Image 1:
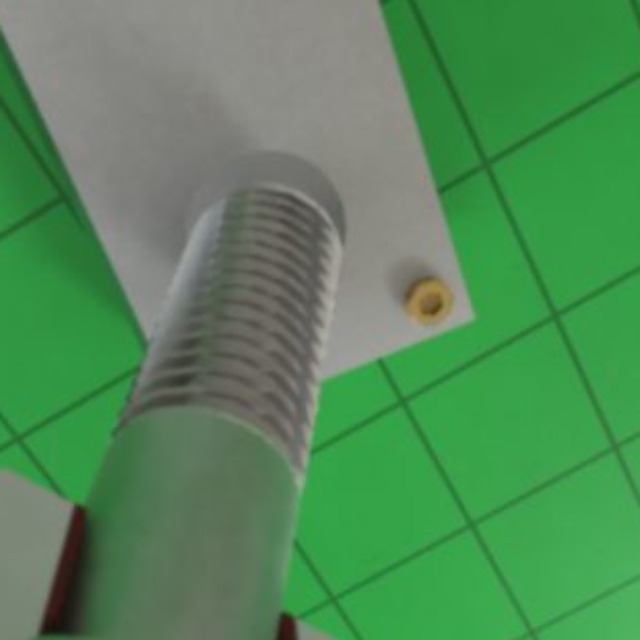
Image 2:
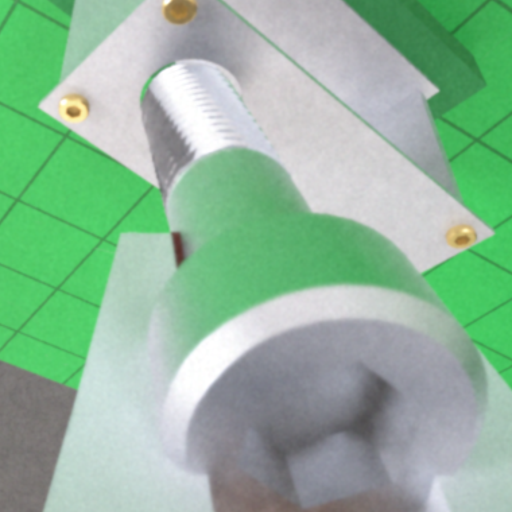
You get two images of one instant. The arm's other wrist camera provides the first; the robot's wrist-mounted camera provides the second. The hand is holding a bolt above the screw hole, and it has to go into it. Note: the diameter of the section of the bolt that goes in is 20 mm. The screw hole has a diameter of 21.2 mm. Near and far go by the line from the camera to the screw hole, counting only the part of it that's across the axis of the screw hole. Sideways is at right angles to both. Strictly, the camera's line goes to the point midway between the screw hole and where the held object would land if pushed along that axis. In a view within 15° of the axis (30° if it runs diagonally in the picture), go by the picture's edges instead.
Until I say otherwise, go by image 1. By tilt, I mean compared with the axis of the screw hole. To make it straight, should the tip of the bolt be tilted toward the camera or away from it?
The tip should be tilted 7° away from the camera.

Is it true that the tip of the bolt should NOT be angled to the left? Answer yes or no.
no

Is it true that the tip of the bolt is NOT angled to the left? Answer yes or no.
yes

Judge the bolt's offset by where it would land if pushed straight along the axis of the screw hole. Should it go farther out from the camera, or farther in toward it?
Farther in toward the camera, 1.2 mm.

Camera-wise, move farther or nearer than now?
Nearer

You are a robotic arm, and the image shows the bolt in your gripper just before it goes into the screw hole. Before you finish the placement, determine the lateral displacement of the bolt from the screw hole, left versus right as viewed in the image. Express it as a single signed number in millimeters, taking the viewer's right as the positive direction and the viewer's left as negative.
-0.7 mm

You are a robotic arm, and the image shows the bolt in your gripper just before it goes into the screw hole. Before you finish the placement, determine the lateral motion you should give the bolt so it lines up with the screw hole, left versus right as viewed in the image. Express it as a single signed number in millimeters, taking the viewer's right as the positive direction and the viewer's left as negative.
+0.7 mm
